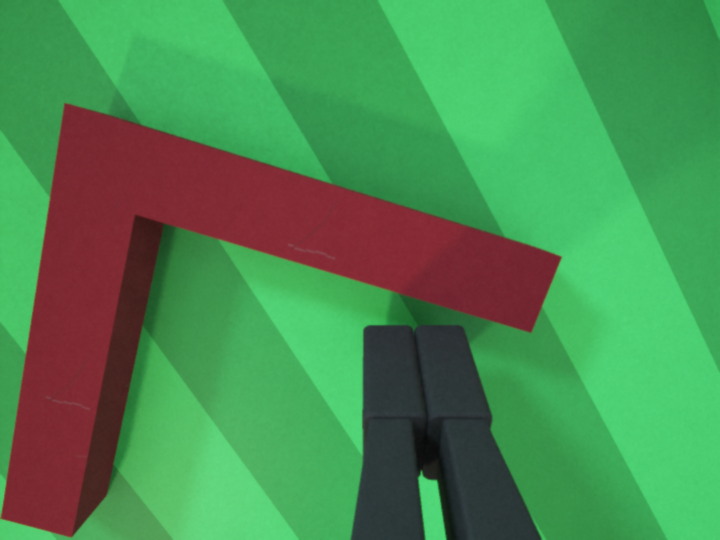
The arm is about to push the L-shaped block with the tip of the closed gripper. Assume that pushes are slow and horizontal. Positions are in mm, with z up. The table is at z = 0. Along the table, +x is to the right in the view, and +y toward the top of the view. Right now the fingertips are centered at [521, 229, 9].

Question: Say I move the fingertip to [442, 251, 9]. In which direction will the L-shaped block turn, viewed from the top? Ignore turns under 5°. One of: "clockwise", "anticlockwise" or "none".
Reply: none
